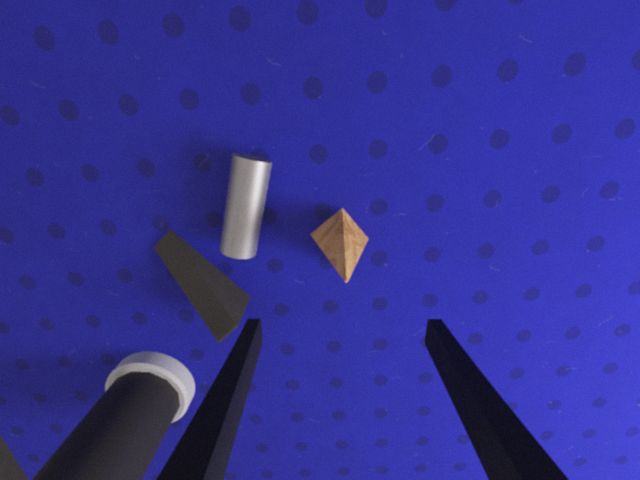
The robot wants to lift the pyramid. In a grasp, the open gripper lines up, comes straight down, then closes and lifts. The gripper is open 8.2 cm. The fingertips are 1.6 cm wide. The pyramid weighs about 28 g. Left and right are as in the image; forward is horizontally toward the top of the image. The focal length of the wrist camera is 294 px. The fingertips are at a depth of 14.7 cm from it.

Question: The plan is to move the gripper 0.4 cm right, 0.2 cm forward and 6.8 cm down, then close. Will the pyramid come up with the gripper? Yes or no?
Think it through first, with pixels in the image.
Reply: Open fingertips: (285, 267) and (400, 267)
Their height above the table: 6.8 cm
Way in: clear.
The fingers overlap it by 2.1 cm from their tips.
Width at the pads: 1.4 cm
Once gripped, the pads press on it about 15° from head-on.
Weight: about 28 g
Center of mass: (340, 245), 0.0 cm horizontally from the middle of where it's gripped
The pads can hold that.
Answer: Yes
